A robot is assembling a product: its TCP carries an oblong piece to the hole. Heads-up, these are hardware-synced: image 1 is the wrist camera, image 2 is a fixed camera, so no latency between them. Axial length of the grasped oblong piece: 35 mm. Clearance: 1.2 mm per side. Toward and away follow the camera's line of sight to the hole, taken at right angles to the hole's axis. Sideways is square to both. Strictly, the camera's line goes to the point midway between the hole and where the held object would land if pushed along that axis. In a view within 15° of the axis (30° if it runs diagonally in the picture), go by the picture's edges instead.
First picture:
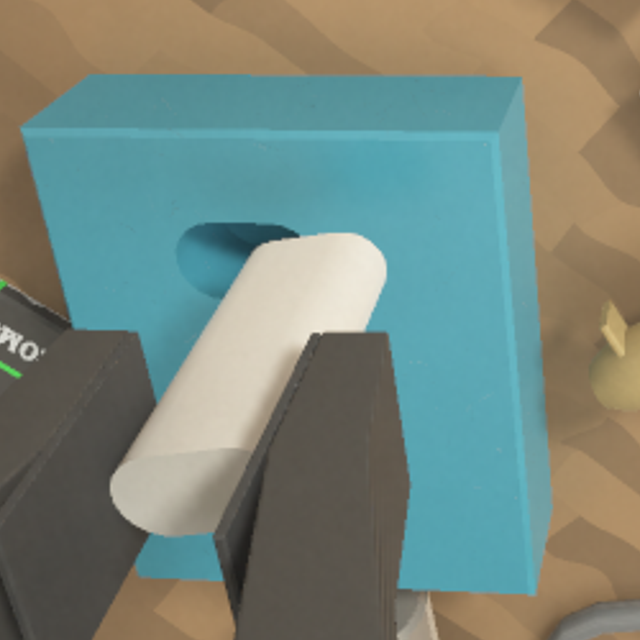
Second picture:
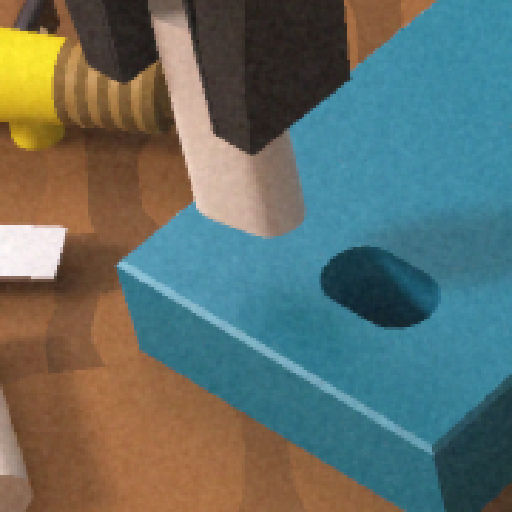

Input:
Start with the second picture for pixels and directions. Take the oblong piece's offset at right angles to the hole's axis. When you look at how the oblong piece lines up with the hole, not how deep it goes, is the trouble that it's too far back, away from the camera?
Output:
Yes
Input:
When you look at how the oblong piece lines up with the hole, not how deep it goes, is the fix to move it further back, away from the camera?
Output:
No
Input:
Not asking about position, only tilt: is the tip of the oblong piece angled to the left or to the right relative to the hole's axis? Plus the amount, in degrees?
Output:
Left, 1°
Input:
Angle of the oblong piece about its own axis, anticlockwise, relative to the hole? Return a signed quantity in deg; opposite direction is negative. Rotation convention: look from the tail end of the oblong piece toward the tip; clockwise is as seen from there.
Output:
9
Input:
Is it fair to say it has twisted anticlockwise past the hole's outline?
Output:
Yes
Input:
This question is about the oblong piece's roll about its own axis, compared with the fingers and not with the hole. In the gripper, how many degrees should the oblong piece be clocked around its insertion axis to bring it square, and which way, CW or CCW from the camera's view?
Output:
9° CW
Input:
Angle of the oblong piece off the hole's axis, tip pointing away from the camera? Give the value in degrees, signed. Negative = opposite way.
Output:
-2
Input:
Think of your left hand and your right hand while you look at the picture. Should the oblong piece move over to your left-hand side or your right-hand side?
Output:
It should move over to the right-hand side.
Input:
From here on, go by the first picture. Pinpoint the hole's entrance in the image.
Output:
(246, 262)
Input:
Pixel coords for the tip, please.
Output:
(316, 270)
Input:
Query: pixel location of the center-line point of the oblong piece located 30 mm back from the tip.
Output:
(220, 455)
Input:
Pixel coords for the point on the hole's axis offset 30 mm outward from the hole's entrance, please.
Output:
(138, 412)
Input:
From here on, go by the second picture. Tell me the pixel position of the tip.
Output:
(251, 205)
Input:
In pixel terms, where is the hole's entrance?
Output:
(380, 287)
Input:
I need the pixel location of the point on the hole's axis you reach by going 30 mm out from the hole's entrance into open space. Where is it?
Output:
(347, 131)
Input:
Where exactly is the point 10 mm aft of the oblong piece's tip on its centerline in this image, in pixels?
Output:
(238, 151)
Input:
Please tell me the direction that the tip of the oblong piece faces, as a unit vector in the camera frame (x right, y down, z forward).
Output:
[0.03, 0.63, 0.78]
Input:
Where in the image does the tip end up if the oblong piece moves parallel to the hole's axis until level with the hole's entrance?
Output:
(267, 273)
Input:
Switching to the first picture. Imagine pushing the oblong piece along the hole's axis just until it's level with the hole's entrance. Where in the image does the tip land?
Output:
(351, 213)
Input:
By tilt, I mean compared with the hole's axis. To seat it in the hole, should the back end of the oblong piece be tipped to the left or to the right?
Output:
left
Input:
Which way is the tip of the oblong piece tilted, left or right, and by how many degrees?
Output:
Left, 2 degrees
